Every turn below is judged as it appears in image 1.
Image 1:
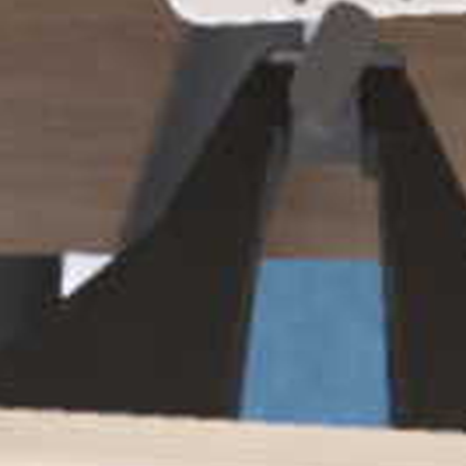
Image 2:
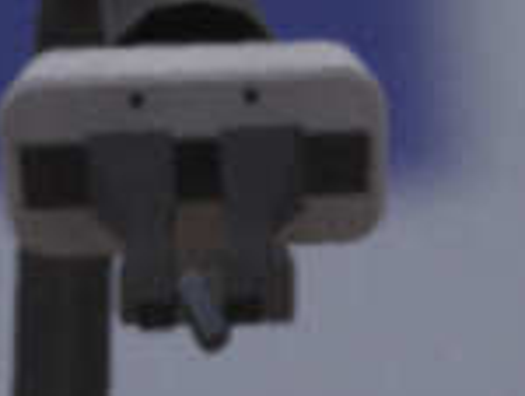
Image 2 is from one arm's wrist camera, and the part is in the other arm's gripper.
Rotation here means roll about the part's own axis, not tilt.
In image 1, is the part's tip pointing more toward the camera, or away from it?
Away

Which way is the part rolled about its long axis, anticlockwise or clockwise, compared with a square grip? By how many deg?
Clockwise, 22.7°

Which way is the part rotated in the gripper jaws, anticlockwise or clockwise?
Clockwise
